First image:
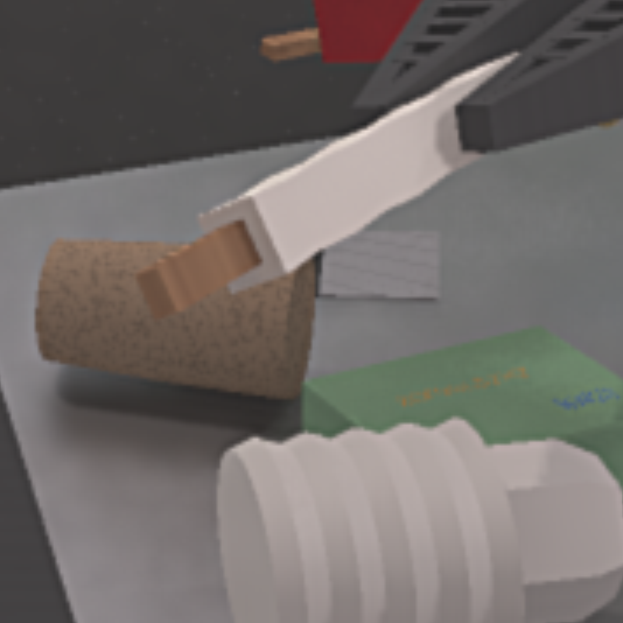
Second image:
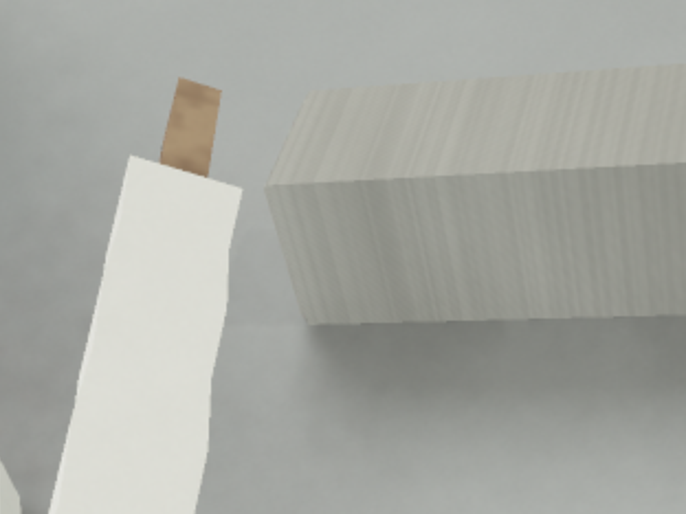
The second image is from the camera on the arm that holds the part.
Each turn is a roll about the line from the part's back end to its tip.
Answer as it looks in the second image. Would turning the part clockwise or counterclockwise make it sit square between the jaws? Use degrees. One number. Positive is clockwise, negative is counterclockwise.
-19
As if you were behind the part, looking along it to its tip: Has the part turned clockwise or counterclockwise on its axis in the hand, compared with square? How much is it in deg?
Clockwise, 19°
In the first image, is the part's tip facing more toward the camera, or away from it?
Toward
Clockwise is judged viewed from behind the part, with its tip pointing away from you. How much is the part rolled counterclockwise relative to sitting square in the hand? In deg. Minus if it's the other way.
-19
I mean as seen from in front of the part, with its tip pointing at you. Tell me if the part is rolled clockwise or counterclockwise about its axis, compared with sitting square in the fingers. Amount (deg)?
Counterclockwise, 19°
